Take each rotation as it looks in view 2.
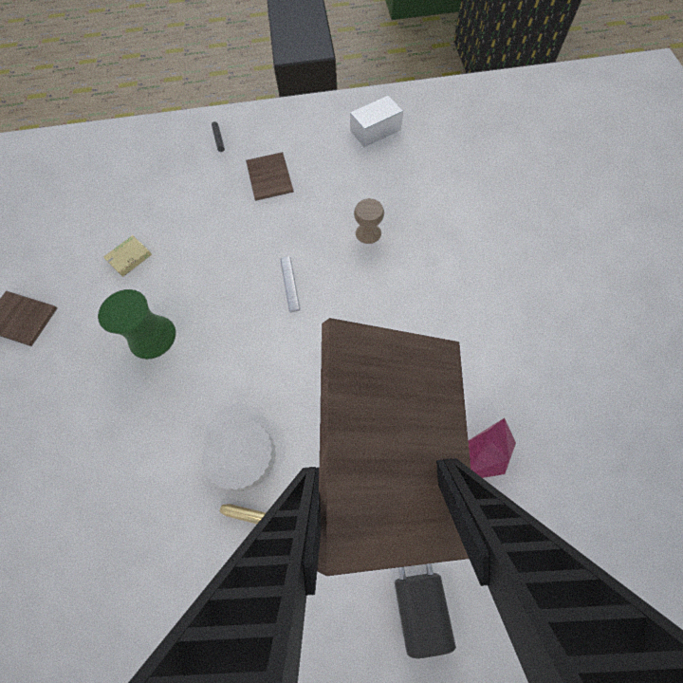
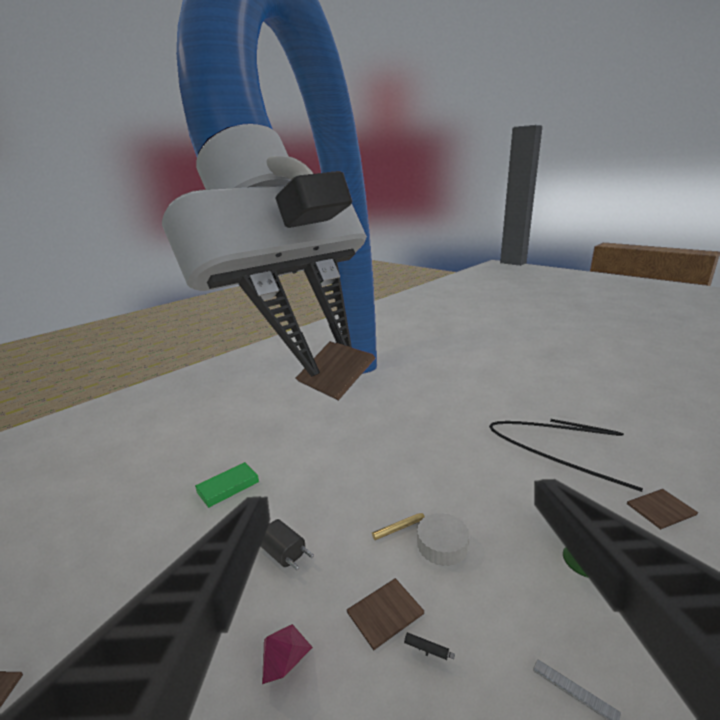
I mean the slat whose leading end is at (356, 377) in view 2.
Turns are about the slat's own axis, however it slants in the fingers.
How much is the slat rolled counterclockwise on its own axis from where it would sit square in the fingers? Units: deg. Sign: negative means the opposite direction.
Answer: 30
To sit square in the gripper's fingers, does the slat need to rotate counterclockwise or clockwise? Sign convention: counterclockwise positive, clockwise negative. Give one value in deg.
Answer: -30
